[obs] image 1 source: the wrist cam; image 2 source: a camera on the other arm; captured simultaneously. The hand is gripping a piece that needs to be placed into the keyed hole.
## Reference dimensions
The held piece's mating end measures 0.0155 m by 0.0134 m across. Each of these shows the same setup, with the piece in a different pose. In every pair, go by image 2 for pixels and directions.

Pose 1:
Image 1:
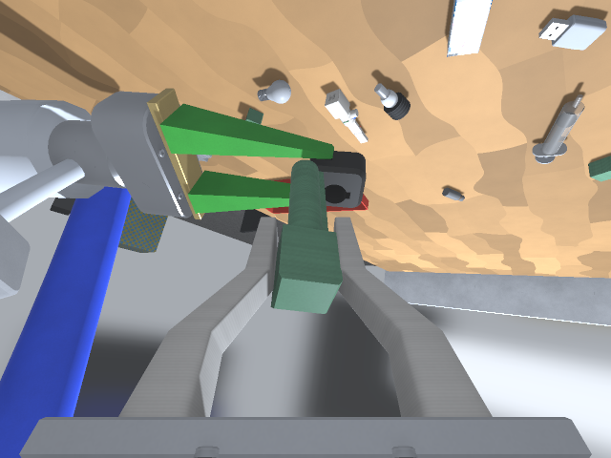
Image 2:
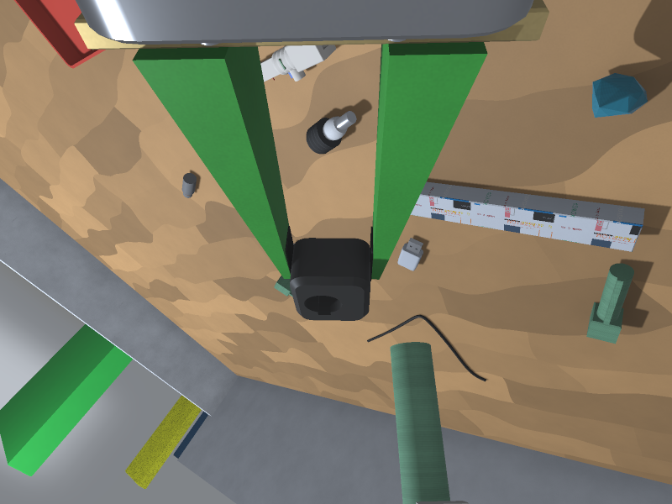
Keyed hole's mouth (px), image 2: (323, 304)

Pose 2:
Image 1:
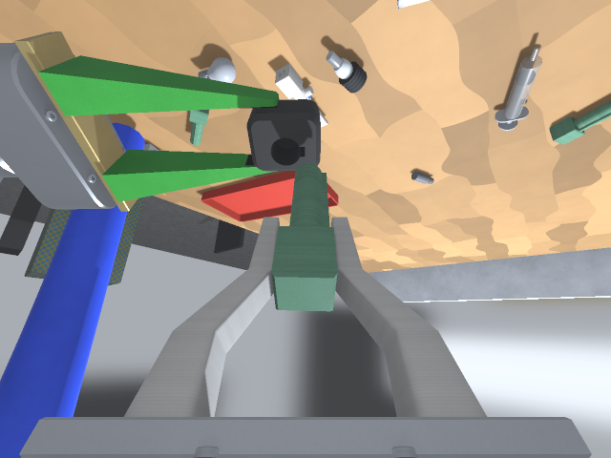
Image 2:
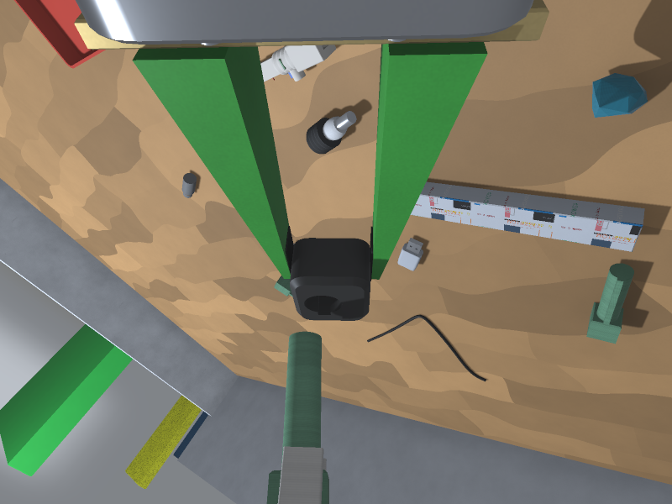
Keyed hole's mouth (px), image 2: (323, 304)

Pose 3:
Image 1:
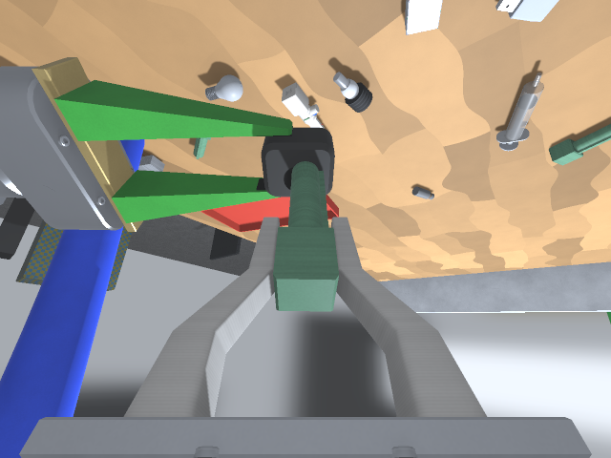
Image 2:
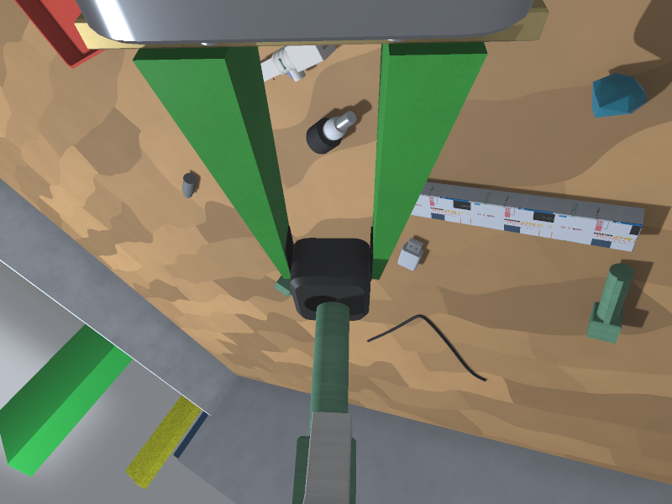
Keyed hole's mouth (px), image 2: (323, 304)

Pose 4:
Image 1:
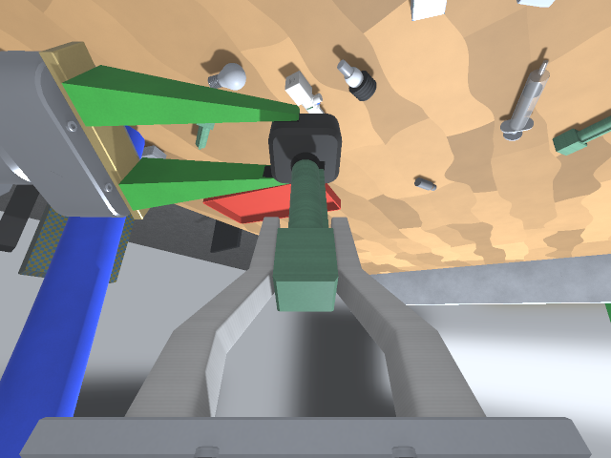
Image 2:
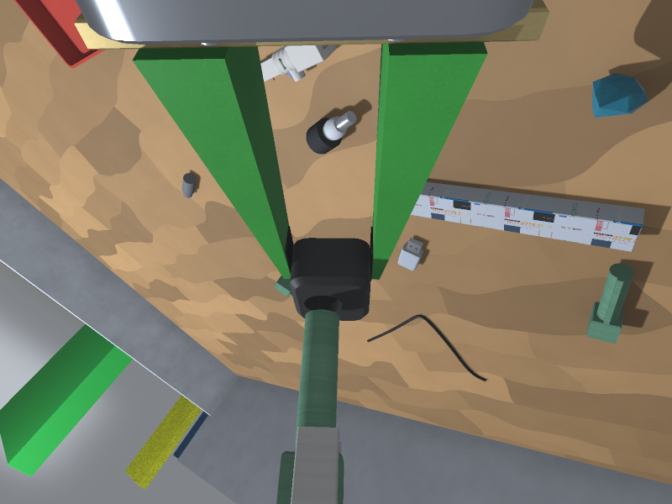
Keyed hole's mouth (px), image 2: (323, 304)
